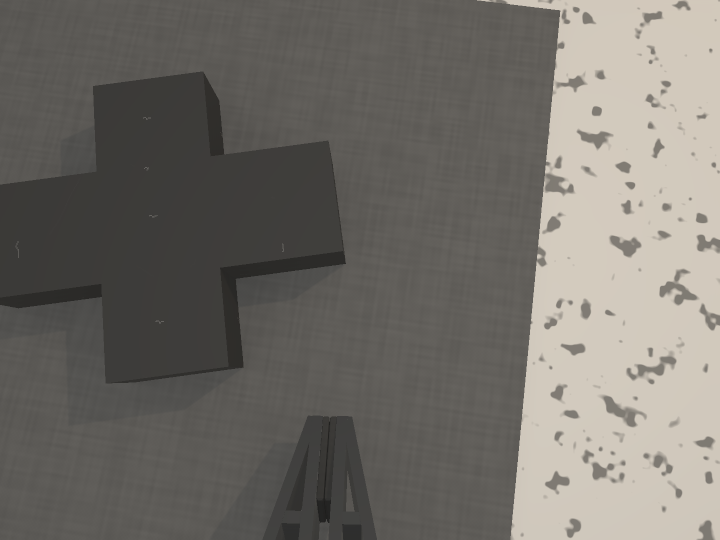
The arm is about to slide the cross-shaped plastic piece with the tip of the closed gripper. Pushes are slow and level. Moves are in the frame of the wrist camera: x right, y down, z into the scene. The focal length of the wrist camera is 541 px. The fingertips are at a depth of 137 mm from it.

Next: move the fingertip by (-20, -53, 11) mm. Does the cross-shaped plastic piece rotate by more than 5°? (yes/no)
yes
